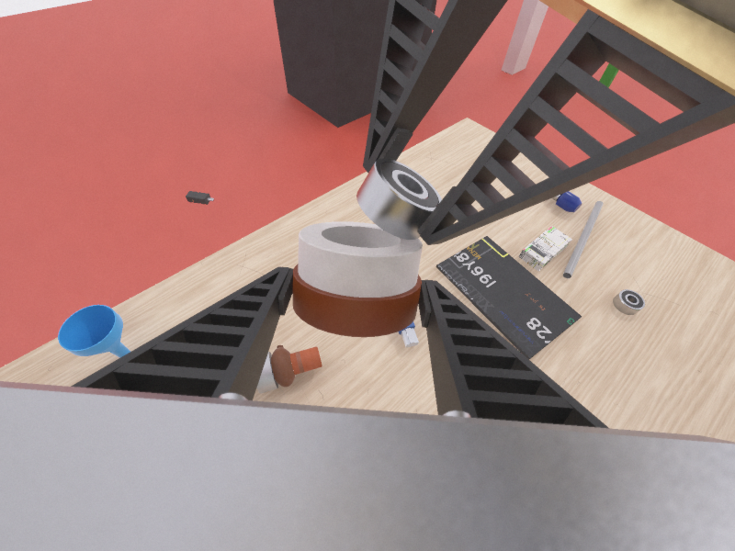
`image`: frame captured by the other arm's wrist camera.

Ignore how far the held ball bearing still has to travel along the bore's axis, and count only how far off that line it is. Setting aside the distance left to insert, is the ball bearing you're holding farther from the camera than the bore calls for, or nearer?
Farther
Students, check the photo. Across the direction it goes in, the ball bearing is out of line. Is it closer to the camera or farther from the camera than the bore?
Farther
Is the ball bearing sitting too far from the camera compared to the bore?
Yes
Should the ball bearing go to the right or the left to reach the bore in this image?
The left
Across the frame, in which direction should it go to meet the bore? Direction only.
left
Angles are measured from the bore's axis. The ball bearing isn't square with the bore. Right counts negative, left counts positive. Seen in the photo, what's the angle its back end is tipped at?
-25°
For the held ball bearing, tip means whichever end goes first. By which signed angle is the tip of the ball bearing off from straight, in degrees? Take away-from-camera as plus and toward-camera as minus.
+20°
